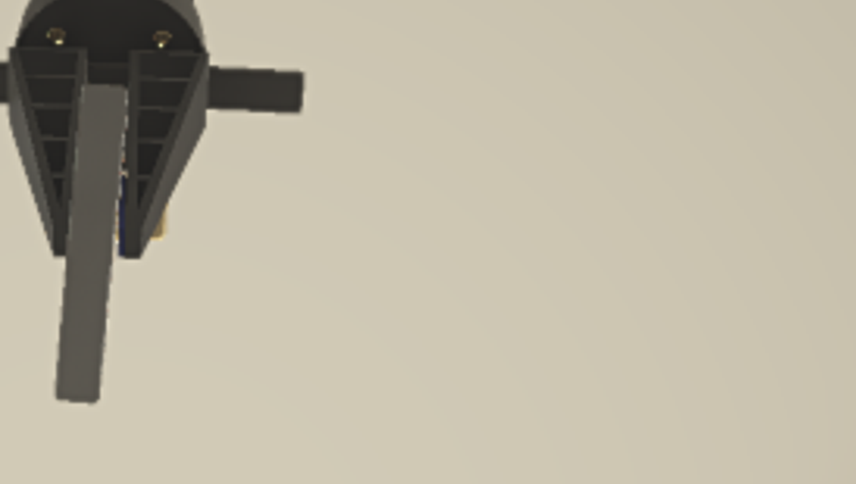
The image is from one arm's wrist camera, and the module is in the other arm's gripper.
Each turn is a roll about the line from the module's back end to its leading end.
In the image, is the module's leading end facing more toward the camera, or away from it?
toward

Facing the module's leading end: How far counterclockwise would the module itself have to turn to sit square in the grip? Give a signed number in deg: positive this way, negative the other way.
4

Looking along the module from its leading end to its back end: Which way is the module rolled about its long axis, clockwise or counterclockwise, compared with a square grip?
clockwise
